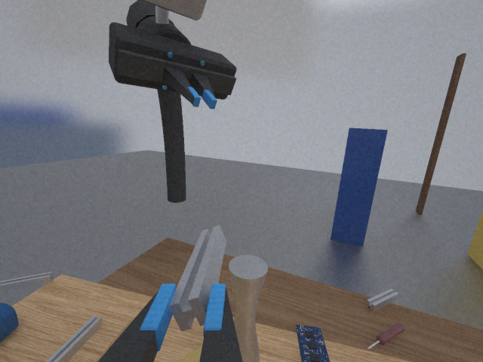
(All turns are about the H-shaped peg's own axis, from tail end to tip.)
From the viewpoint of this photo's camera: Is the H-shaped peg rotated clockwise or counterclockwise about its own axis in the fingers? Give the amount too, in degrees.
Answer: 20 degrees counterclockwise
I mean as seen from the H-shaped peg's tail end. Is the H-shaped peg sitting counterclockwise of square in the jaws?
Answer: Yes
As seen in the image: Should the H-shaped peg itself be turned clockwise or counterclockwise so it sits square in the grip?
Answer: Clockwise
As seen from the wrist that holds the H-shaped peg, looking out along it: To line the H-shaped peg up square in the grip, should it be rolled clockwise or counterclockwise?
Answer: Clockwise
